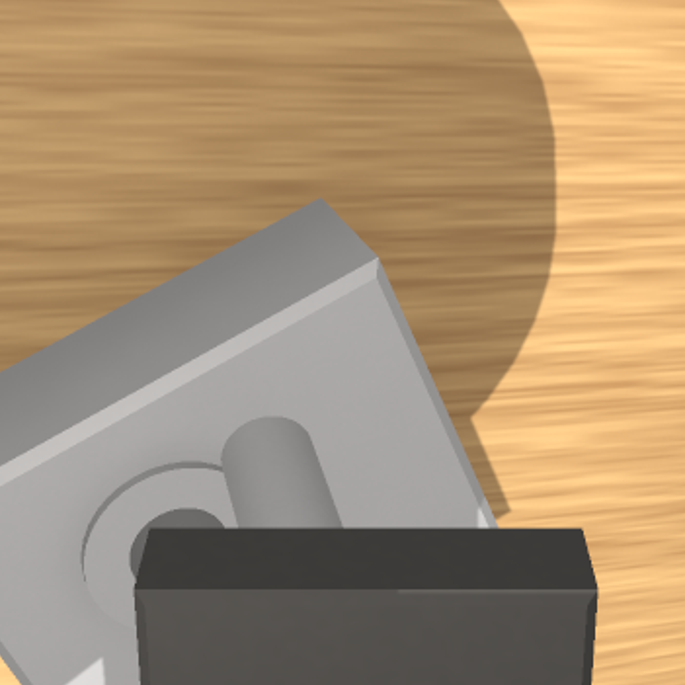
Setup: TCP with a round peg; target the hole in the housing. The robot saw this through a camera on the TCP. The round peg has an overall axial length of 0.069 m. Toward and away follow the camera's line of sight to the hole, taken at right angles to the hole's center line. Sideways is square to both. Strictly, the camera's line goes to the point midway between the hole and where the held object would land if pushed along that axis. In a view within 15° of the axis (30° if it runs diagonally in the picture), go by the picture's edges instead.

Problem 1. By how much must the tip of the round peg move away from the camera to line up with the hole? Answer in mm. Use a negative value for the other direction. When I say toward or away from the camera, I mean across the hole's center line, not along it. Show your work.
Leading end at (267,455), hole at (179,552)
Gap along the axis ≈ 15.3 mm
Pushed straight in, it lands at (234,400)
Its miss has a component of 108.4 px closer to the camera
Scale that way ≈ 6.09 px/mm
Offset = 108.4 / 6.09 = 17.8 mm
So: 17.8

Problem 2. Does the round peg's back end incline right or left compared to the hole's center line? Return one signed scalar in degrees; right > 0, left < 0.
-8

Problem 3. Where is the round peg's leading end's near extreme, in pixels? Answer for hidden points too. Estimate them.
(250,420)

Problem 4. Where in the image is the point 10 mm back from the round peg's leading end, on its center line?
(282,502)

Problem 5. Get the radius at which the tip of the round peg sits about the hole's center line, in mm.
24.0
